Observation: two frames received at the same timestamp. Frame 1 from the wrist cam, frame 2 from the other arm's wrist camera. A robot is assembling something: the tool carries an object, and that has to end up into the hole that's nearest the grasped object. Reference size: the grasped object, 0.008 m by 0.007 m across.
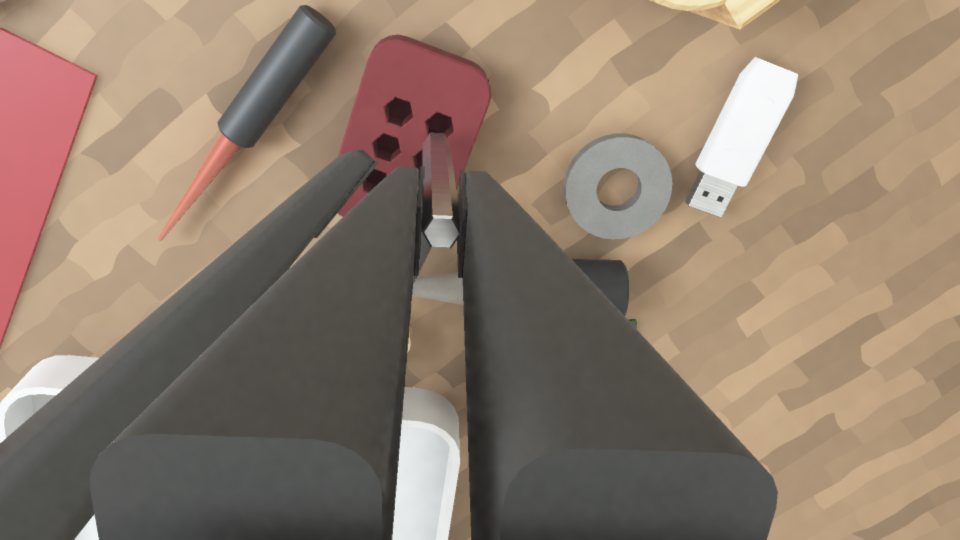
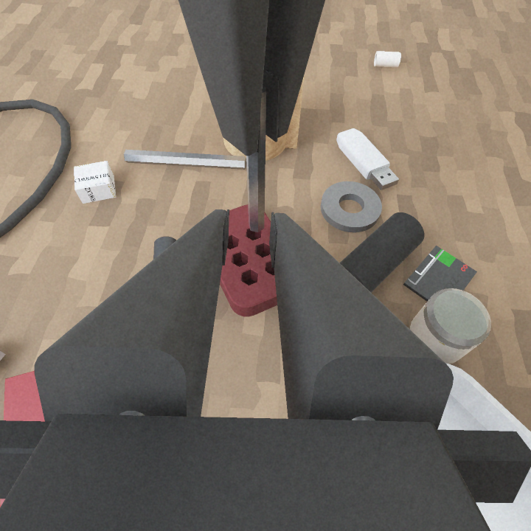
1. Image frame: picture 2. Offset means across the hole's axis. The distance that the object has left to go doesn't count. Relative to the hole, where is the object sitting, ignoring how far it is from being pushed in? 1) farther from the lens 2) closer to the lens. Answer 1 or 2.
2
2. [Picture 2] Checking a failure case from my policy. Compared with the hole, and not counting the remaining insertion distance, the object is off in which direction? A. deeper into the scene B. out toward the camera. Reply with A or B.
B
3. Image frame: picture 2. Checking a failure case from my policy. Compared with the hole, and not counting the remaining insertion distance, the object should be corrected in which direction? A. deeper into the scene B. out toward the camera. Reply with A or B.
A
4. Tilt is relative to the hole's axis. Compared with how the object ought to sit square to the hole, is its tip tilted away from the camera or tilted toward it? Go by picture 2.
Toward it
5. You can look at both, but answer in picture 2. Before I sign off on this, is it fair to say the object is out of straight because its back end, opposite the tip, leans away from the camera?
Yes
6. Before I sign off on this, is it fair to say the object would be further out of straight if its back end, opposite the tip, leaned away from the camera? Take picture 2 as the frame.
Yes
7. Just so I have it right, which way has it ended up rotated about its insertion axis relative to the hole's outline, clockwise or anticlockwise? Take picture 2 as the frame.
Anticlockwise
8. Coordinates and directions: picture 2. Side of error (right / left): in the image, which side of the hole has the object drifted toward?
Right
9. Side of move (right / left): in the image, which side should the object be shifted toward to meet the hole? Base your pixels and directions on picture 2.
Left
